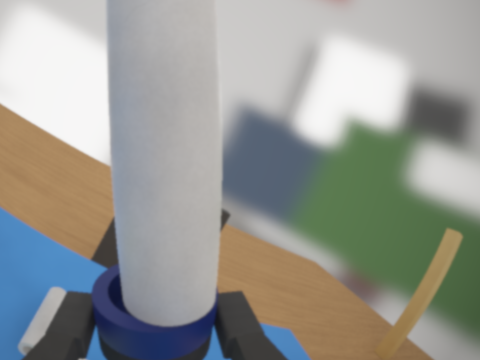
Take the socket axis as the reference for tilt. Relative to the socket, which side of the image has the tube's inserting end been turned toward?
Right
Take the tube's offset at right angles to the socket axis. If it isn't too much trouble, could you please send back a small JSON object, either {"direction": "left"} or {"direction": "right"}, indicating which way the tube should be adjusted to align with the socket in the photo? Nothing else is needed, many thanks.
{"direction": "left"}
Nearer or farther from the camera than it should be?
nearer
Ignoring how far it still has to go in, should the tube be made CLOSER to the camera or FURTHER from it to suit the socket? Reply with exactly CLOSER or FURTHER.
FURTHER
